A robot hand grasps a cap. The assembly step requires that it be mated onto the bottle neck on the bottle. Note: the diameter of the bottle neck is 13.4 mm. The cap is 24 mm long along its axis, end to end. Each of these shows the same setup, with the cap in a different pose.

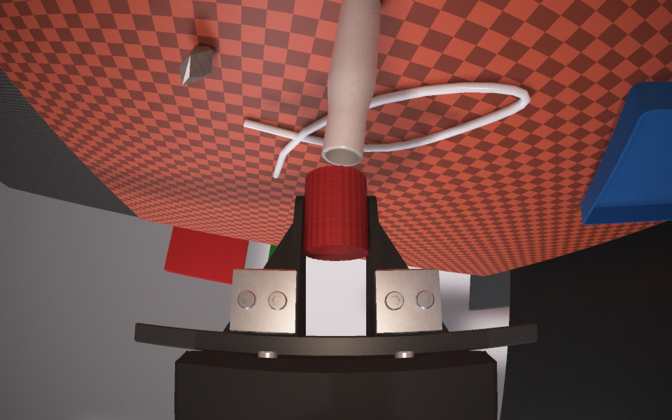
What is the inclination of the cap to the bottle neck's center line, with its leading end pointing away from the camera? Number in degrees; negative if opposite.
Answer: +2
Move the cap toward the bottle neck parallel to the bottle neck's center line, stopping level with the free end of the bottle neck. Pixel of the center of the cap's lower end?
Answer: (338, 159)
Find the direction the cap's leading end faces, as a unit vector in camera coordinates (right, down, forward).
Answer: [0.00, -0.93, 0.36]

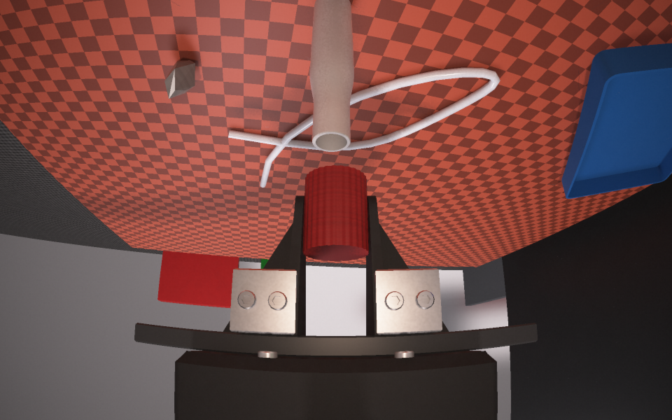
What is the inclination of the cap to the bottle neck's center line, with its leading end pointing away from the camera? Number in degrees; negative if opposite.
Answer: 0
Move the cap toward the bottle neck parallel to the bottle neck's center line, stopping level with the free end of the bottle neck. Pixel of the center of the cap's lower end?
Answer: (335, 138)
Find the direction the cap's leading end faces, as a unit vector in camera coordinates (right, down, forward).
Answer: [0.00, -0.93, 0.36]

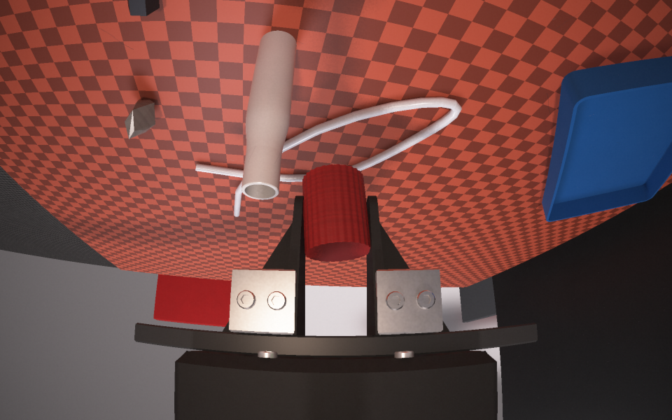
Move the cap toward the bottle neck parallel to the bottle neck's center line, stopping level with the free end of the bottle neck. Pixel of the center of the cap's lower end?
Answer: (332, 177)
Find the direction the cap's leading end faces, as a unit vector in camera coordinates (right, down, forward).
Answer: [-0.07, -0.91, 0.40]
